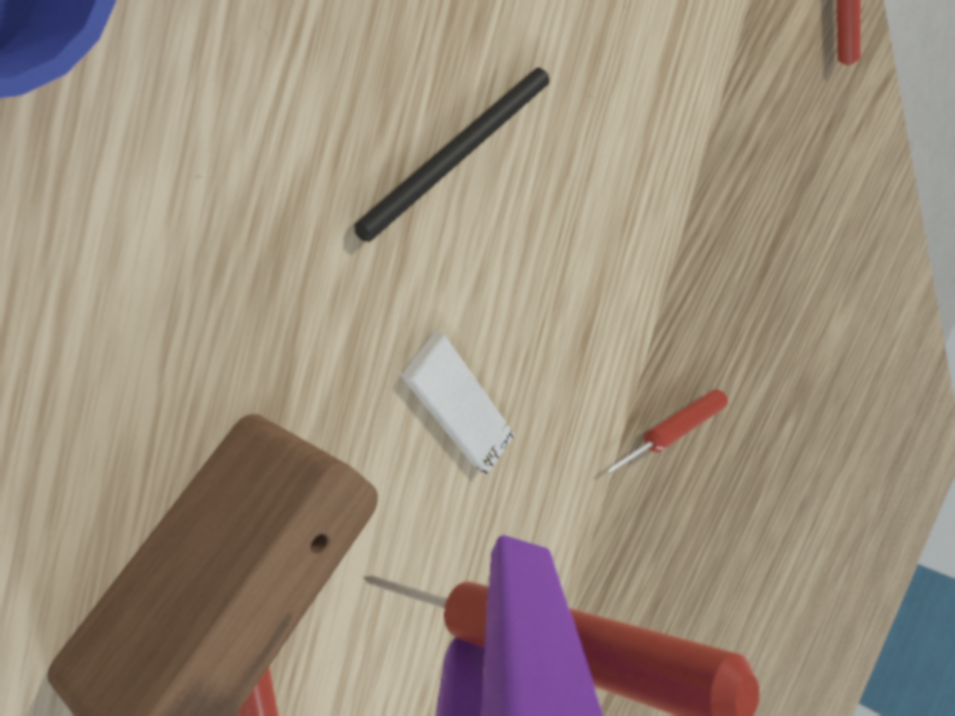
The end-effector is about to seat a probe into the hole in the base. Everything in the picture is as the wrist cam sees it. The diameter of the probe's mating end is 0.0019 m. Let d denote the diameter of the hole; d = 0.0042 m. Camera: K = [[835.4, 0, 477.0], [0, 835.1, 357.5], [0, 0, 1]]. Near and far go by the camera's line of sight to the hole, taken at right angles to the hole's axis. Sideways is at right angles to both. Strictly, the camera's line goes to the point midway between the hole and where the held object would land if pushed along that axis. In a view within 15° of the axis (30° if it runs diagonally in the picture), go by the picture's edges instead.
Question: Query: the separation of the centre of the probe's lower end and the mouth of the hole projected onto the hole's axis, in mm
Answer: 13.4

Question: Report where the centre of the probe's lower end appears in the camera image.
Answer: [363, 577]

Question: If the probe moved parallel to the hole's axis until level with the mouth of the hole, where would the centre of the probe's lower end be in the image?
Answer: [320, 548]

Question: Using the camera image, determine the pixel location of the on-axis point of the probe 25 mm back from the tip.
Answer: [445, 603]

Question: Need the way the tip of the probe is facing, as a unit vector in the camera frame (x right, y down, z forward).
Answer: [-0.66, 0.02, 0.75]

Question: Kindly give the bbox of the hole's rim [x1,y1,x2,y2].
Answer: [311, 534, 328, 554]

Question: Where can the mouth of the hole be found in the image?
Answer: [320, 544]

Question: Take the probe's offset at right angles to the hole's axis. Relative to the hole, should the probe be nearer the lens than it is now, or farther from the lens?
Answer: Nearer

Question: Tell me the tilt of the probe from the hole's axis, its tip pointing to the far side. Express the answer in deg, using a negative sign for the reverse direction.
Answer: 16

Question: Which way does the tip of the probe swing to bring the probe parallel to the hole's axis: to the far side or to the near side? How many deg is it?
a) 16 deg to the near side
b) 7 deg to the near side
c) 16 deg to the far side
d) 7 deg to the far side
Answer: a
